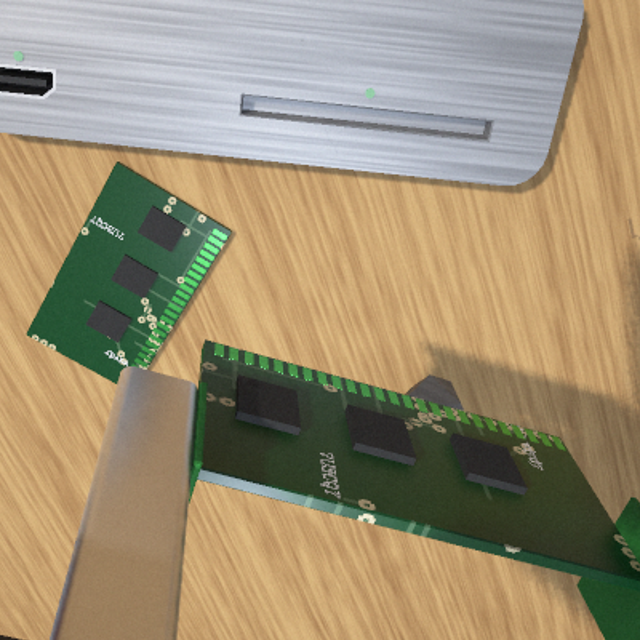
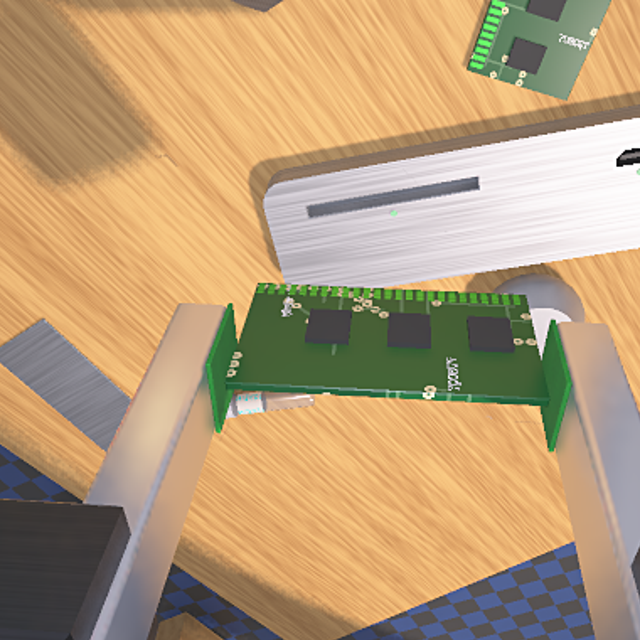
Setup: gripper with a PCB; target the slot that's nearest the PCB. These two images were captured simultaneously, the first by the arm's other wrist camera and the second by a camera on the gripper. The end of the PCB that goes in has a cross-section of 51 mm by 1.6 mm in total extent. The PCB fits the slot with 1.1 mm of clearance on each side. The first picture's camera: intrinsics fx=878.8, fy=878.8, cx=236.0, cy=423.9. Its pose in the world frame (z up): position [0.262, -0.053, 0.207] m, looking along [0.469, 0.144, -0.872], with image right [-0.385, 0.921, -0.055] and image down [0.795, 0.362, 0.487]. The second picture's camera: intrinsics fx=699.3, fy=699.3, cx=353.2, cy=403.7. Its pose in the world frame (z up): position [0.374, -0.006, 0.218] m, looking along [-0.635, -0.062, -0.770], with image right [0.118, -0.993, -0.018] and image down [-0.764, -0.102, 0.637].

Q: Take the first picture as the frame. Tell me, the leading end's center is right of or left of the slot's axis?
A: Left
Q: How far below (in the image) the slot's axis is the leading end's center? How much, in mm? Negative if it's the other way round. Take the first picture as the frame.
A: +20
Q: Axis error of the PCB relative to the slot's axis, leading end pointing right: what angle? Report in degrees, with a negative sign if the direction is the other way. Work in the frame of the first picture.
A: -3
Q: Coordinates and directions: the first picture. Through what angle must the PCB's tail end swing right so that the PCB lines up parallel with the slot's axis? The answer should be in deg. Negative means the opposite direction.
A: -3
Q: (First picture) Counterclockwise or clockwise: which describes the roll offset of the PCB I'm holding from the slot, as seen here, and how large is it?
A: Clockwise, 11°.
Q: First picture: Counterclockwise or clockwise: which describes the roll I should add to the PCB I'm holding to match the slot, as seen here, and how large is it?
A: Counterclockwise, 11°.
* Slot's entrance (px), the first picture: (366, 118)
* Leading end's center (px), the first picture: (385, 394)
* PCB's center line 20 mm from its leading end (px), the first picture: (410, 474)
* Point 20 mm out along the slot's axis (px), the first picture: (373, 137)
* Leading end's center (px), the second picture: (390, 291)
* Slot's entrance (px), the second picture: (391, 198)
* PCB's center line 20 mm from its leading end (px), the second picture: (387, 353)
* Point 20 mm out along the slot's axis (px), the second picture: (393, 226)
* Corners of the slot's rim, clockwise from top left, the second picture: (306, 206), (477, 177), (478, 189), (308, 218)
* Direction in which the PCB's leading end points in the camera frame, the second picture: [0.07, -0.64, 0.76]
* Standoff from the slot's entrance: 90 mm
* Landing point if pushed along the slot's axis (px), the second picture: (383, 132)
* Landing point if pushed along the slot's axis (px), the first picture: (348, 210)
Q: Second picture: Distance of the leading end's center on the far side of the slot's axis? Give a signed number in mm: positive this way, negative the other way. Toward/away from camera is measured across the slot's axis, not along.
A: -20
